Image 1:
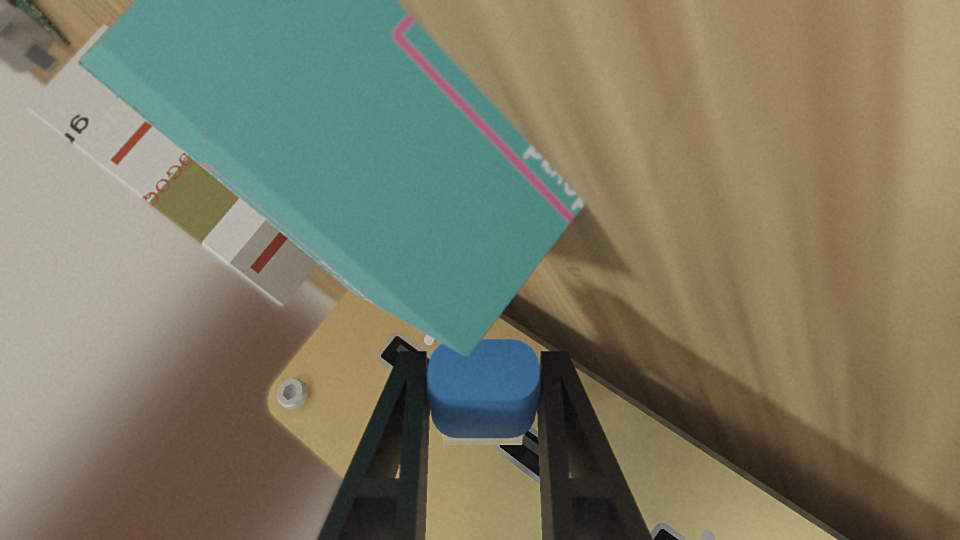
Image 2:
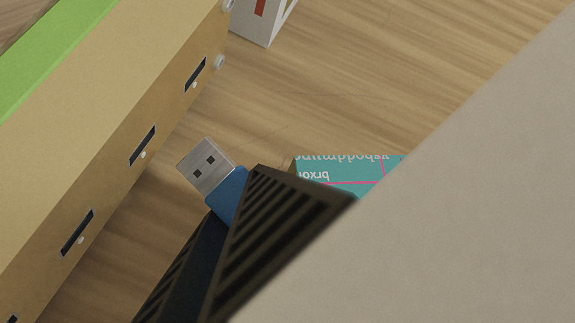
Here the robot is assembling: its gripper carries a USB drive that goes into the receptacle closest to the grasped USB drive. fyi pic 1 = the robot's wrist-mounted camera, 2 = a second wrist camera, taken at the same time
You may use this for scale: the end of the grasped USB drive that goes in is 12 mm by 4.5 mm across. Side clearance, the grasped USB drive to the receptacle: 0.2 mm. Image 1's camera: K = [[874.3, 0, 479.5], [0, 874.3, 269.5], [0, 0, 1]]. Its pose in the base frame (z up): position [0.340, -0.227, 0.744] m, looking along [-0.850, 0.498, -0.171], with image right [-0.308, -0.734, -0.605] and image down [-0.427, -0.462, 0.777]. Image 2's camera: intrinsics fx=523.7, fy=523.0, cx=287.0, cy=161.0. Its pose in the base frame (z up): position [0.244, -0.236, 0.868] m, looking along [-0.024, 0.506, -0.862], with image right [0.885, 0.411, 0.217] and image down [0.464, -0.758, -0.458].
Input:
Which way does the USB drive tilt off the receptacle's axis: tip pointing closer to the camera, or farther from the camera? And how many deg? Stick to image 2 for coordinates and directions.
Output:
2° closer
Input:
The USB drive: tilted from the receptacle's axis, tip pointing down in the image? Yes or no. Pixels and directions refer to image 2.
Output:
no
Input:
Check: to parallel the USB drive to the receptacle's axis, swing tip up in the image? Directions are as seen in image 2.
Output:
no
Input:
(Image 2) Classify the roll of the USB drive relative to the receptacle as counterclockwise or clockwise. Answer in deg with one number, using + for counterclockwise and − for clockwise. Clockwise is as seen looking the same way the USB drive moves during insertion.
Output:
39
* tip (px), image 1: [483, 430]
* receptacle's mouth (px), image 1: [535, 454]
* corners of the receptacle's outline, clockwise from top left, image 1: [516, 421], [574, 464], [556, 489], [498, 445]
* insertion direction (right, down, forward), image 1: [0.31, 0.43, 0.85]
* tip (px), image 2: [191, 151]
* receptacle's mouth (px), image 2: [142, 145]
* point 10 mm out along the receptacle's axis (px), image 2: [174, 162]
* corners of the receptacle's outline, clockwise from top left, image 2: [154, 124], [154, 133], [129, 166], [129, 158]
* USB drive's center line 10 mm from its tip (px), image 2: [217, 177]
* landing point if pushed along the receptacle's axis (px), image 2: [150, 129]
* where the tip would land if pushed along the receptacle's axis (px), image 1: [506, 451]
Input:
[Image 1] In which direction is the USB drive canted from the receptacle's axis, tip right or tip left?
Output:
left
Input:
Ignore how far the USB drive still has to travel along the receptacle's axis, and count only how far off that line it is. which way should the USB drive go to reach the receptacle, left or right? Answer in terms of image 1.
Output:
right
